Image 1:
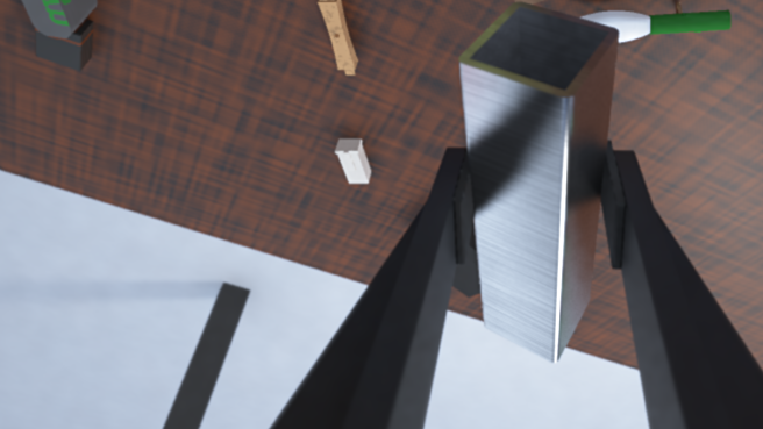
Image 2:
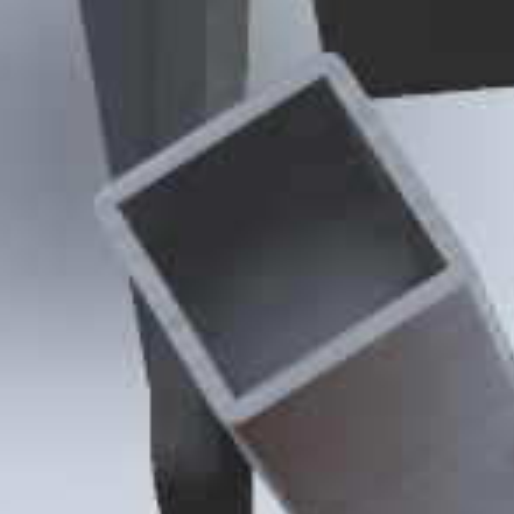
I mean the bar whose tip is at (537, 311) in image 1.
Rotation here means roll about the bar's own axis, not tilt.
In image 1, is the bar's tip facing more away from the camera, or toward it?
Away

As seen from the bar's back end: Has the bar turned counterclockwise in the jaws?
No
